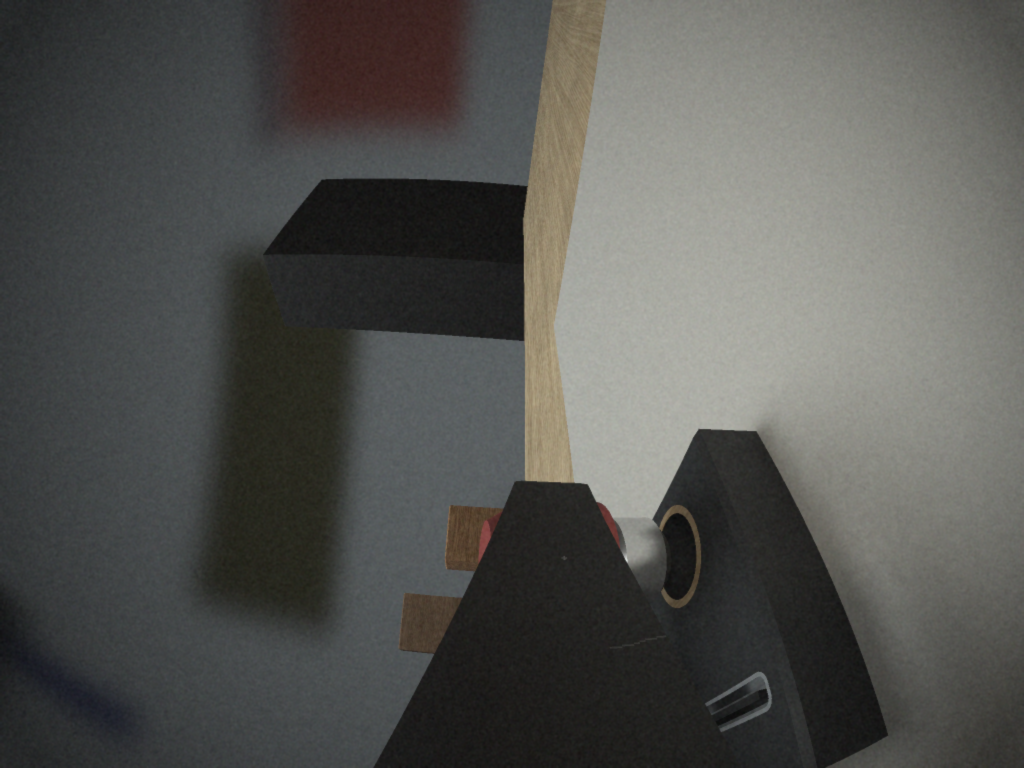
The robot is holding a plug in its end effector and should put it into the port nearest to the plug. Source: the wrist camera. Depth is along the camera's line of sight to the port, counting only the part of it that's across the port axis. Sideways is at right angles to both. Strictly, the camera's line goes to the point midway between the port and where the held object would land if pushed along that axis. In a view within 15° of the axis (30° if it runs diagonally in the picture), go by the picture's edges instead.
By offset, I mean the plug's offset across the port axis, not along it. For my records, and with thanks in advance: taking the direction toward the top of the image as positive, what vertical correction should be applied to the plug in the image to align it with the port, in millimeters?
+1 mm

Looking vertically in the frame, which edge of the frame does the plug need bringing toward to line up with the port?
The top edge

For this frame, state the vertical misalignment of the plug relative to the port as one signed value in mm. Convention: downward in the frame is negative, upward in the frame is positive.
-1 mm

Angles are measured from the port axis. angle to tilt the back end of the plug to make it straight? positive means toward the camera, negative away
-7°

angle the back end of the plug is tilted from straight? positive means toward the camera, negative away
+7°
